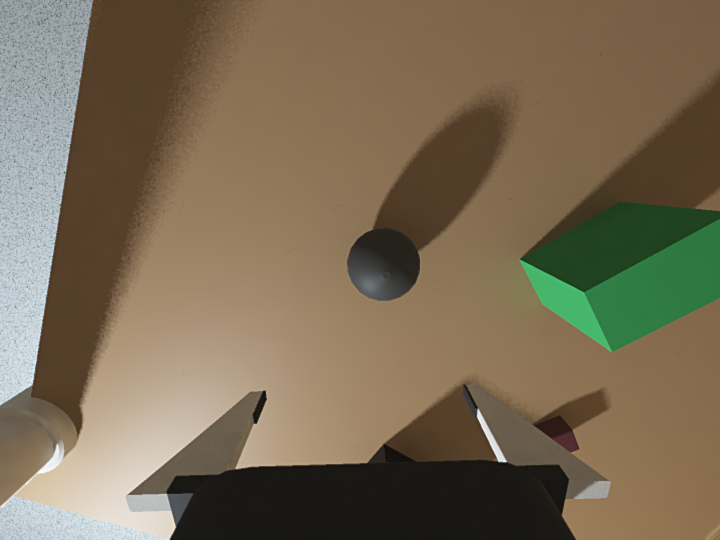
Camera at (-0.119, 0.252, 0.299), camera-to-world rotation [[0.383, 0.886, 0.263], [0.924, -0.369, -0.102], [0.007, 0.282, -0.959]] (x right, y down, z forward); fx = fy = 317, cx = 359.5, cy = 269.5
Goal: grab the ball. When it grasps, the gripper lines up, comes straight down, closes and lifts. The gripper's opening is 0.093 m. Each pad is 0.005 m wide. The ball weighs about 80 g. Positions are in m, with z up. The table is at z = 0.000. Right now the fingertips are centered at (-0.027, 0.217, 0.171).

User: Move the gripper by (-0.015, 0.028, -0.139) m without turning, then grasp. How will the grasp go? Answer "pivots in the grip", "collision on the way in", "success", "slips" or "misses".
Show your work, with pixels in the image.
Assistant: Open fingertips: (331, 265) and (437, 262)
Their height above the table: 0.032 m
Way in: clear.
The fingers overlap it by 0.031 m from their tips.
Width at the pads: 0.062 m
Once gripped, the pads press on it head-on.
Weight: about 80 g
Center of mass: (383, 264), 0.001 m horizontally from the middle of where it's gripped
The pads can hold that.
Answer: success

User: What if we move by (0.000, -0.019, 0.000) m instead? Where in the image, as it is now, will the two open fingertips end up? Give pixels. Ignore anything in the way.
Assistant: (231, 408) and (425, 402)

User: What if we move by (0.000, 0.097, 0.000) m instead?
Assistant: (461, 322) and (671, 316)

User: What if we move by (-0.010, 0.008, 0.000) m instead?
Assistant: (272, 371) and (473, 365)

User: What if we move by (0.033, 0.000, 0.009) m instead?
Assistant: (293, 462) and (489, 456)
